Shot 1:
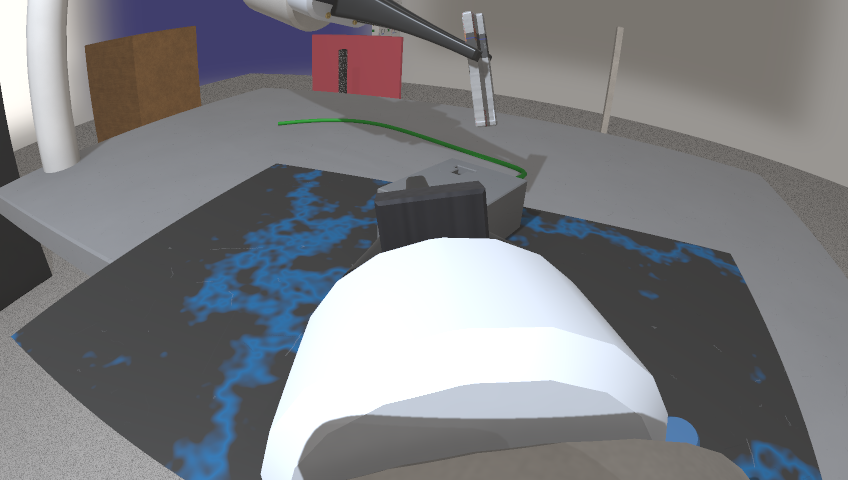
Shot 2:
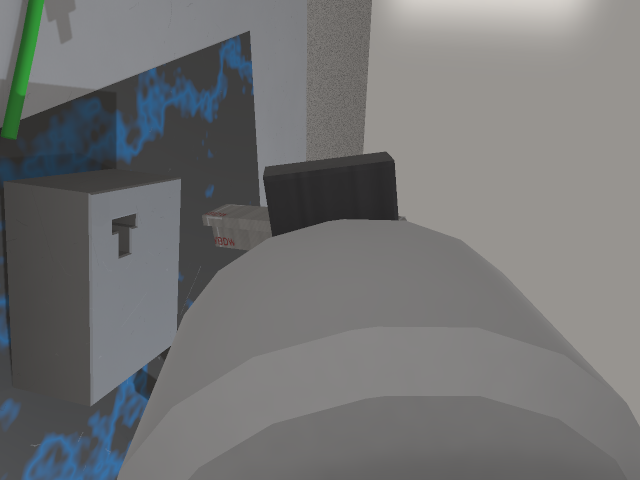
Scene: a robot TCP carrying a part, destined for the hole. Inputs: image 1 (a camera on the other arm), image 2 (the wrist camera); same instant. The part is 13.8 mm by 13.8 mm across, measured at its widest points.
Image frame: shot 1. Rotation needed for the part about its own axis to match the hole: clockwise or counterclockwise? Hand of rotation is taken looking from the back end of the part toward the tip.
clockwise
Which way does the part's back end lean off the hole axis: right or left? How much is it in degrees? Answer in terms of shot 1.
12 degrees left
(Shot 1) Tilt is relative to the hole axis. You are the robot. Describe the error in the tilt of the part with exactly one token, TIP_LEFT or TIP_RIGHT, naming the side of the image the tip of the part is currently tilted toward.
TIP_RIGHT
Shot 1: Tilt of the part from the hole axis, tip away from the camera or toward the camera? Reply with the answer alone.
toward
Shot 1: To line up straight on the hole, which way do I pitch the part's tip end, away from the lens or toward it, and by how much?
Away from the lens, 14°
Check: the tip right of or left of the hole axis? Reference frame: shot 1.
right
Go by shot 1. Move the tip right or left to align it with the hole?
left
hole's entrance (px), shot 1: (460, 170)
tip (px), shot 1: (484, 126)
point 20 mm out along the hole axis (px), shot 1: (463, 142)
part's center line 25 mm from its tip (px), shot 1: (480, 88)
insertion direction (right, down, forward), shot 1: [-0.06, 0.86, 0.50]
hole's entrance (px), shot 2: (125, 235)
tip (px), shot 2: (216, 226)
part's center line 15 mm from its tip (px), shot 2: (246, 229)
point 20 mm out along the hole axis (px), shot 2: (172, 243)
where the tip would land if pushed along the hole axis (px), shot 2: (142, 215)
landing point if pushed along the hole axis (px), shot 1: (479, 172)
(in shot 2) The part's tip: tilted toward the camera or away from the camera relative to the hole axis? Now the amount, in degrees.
18 degrees away
